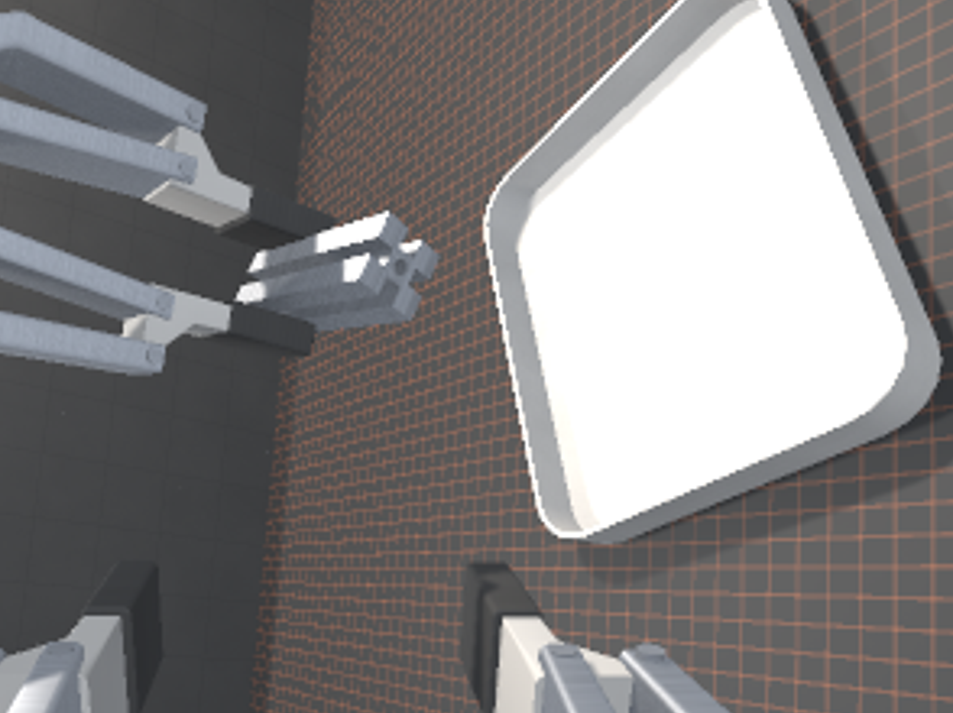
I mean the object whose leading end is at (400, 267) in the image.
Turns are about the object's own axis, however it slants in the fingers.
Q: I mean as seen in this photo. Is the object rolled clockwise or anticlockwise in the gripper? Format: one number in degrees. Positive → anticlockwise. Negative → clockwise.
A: -17

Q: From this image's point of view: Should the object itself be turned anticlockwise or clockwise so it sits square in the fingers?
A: anticlockwise

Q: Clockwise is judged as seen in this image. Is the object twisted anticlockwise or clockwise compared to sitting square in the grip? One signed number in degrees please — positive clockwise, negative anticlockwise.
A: +17
